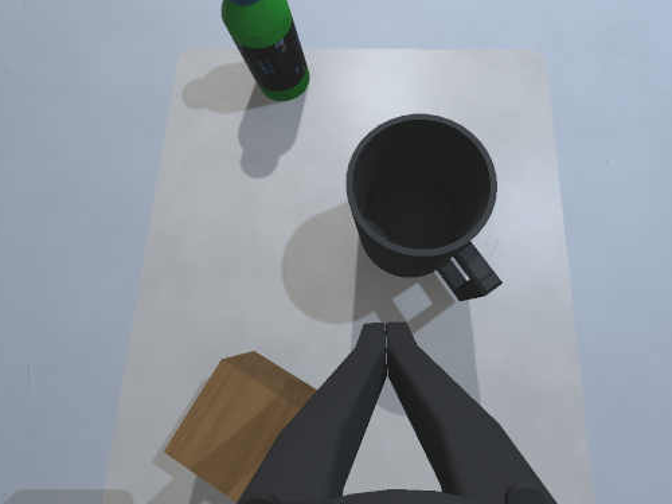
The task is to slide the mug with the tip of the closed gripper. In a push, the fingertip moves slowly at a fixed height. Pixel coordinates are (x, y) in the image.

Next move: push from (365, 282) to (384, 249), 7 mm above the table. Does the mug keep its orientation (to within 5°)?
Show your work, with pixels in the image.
In the image, it goes mostly up.
The center of mass is at (418, 219). Projected to the push's height, it's at (414, 231).
The push's line passes left of the center of mass.
Pushing up, left of the center of mass, turns it clockwise.
Answer: No
